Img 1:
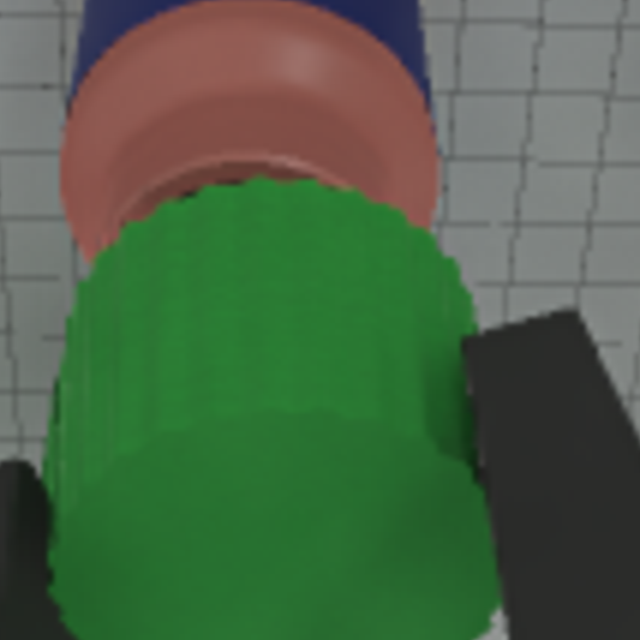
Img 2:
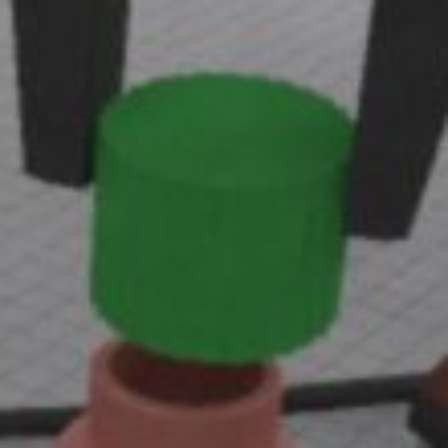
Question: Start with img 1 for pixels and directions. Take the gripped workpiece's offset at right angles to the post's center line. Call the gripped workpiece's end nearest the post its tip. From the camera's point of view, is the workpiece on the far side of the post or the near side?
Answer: The near side

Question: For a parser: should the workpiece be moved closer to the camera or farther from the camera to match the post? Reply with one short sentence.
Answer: It should be moved farther from the camera.

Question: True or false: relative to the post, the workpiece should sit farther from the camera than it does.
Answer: True

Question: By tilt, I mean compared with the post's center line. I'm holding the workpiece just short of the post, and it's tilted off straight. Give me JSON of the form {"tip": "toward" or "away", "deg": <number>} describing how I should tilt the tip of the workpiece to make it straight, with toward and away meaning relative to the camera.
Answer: {"tip": "away", "deg": 4}

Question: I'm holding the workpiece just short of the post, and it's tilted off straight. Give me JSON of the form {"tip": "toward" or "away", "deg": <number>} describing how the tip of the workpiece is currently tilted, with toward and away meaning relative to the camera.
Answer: {"tip": "toward", "deg": 4}

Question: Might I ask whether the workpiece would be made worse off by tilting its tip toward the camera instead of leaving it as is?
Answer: Yes

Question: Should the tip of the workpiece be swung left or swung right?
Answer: It should be swung right.

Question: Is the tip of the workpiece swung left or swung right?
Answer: It's swung left.

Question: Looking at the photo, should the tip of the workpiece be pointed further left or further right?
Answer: It should be pointed further right.

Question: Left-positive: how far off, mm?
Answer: -2 mm

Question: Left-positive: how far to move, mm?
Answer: 2 mm

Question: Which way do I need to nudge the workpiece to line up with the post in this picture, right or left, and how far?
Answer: Left, 2 mm
